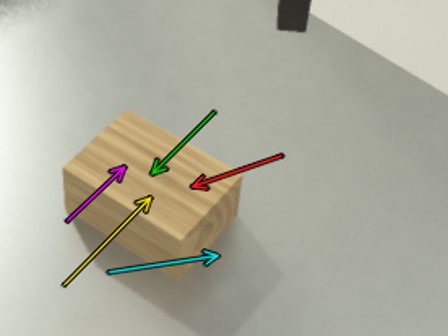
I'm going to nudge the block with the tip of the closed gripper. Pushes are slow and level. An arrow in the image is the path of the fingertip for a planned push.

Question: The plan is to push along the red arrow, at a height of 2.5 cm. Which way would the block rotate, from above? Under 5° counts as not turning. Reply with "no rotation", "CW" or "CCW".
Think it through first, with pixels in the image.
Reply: The push goes from (281, 155) to (192, 186).
In the image, it goes mostly left.
The center of mass is at (151, 191). Projected to the push's height, it's at (151, 179).
The push's line passes below the center of mass.
Pushing left, below the center of mass, turns it clockwise.
Answer: CW
